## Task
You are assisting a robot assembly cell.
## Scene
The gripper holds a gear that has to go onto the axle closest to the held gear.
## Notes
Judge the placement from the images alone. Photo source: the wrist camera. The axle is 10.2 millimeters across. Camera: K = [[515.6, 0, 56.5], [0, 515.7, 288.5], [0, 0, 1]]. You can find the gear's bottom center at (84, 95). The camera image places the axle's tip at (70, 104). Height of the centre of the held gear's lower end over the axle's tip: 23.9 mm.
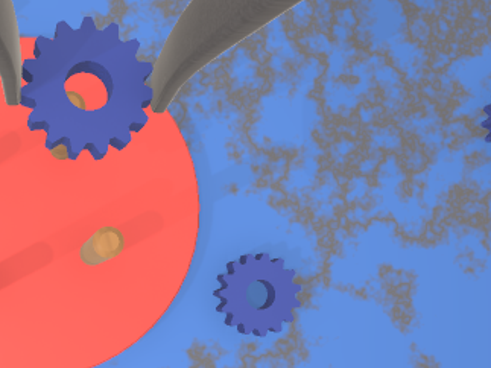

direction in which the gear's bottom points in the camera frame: [-0.10, -0.02, 0.99]
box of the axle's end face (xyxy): [60, 94, 79, 114]
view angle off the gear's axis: 21.4°
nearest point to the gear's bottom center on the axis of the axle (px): (76, 72)
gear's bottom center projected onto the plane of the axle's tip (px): (76, 124)
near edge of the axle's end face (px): (68, 114)
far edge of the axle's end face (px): (72, 95)

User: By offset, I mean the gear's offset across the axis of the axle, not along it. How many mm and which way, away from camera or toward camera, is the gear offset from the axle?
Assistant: 5.7 mm toward the camera.

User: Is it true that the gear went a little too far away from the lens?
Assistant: No
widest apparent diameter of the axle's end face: 20 px
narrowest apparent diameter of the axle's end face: 19 px
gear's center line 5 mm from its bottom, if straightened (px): (86, 88)

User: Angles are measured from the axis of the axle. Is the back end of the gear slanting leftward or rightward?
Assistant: It slants rightward.

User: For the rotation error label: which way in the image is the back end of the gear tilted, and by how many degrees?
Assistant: Right, 3.6°

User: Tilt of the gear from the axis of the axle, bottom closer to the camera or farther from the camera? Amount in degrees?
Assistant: 0.5° farther
